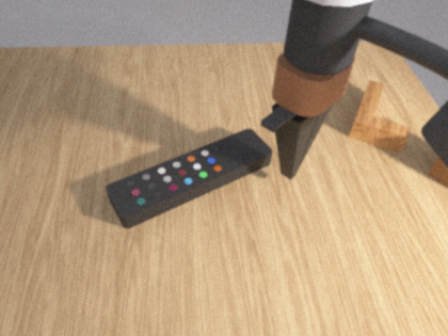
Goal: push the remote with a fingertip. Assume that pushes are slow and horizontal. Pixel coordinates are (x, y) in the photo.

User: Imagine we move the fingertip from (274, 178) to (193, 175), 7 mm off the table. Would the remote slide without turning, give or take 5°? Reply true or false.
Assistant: false
